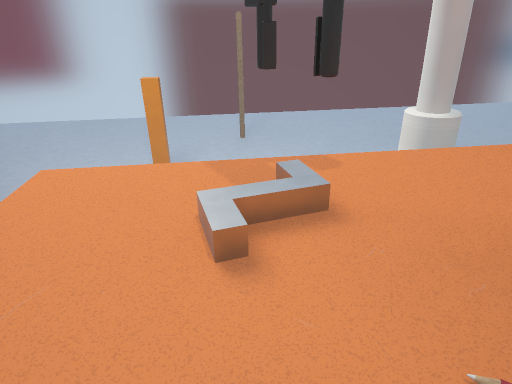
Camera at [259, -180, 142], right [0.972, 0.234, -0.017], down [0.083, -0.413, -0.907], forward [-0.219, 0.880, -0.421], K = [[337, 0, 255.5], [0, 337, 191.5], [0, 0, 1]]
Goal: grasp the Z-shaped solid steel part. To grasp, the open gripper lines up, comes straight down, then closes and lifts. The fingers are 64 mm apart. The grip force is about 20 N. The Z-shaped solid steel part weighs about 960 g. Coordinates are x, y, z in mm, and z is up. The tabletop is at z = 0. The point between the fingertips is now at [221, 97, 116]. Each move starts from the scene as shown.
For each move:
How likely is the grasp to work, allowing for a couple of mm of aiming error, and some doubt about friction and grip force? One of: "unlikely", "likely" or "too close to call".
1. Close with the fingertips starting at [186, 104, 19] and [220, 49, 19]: likely
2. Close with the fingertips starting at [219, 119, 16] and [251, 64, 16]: unlikely
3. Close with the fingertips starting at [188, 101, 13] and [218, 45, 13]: likely
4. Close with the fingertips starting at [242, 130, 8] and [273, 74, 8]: unlikely
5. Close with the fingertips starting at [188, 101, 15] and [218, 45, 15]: likely
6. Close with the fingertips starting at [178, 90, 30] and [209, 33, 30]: unlikely
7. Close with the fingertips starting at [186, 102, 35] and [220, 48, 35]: unlikely
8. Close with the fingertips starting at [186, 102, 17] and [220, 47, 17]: likely
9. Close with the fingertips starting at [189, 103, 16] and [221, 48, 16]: likely
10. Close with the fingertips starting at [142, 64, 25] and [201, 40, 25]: unlikely
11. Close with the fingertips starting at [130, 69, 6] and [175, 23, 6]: unlikely
